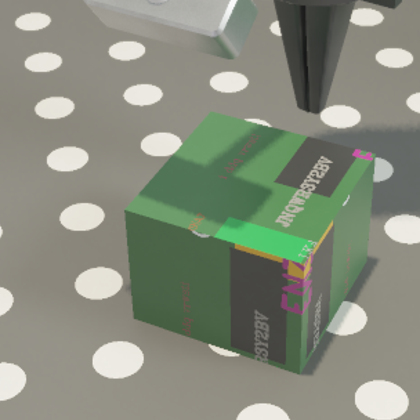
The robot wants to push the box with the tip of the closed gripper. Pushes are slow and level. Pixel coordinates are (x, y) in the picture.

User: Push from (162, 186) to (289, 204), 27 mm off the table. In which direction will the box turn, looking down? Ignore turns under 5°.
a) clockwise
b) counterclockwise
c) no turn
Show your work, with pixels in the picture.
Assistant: In the picture, it goes mostly right.
The center of mass is at (253, 237). Projected to the push's height, it's at (253, 246).
The push's line passes above the center of mass.
Pushing right, above the center of mass, turns it clockwise.
Answer: a
